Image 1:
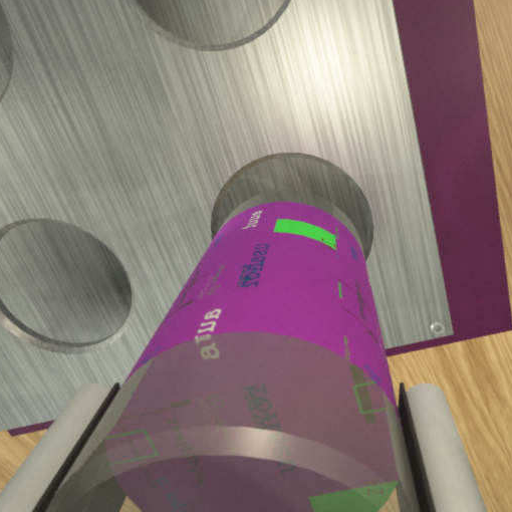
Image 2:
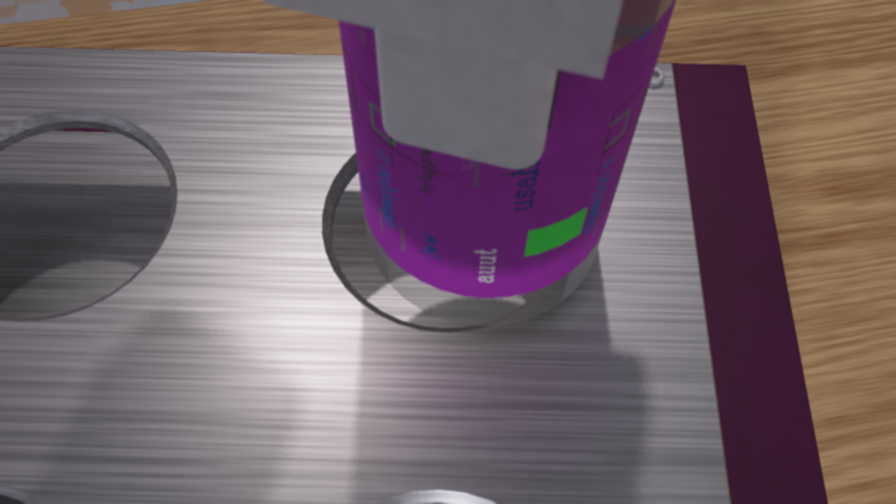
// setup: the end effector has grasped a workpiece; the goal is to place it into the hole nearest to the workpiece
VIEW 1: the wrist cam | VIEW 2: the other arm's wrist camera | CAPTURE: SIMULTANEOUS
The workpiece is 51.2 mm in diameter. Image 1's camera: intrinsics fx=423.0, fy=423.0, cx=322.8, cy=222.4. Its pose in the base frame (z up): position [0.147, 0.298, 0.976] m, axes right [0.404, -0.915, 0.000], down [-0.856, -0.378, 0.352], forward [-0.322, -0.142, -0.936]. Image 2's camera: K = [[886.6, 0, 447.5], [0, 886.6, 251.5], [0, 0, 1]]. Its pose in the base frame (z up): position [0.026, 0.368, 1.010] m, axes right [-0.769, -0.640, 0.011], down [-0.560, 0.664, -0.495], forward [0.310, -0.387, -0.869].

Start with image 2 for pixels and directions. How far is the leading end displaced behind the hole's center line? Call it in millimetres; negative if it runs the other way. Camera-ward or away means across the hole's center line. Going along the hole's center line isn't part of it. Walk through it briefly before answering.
Image 2: leading end at (482, 225), hole at (446, 218)
Image 1: leading end at (289, 258), hole at (292, 233)
Let g be the gap along the axis, d the offset away from image 2's camera, and s the offset to the right in image 2
s ≈ 8.1 mm
In image 2 it looks -1.3 mm out along the axis: 0.53 g + 0.85 d - 0.03 s = -1.3
In image 1 it looks 8.9 mm out along the axis: 0.38 g - 0.38 d + 0.85 s = 8.9
Solving: g = 2.5 mm, d = -2.8 mm
Final answer: -2.8

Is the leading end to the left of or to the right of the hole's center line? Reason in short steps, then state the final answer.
Leading end at (482, 225), hole at (446, 218)
Gap along the axis ≈ 2.6 mm
Pushed straight in, it lands at (482, 231)
Its miss has a component of 35.8 px to the right
Scale that way ≈ 4.44 px/mm
Offset = 35.8 / 4.44 = 8.1 mm
Final answer: right

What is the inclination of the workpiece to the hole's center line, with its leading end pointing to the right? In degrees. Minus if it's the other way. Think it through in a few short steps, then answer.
Leading end at (482, 225)
20 mm back along its center line: (487, 173)
If it were straight, that would be at (486, 173)
The difference has a component of 0.0 px to the right
At about 4.95 px/mm, that's 0.0 / 4.95 = 0.0 mm
Its tail end leans asin(0.0 / 20) = 0° that way
Final answer: 0
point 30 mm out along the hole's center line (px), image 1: (285, 273)
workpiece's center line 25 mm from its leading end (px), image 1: (283, 295)
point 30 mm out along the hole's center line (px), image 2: (448, 137)
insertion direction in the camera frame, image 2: [-0.01, 0.50, 0.87]
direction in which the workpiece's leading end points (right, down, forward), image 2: [-0.01, 0.50, 0.87]
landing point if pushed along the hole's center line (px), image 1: (290, 255)
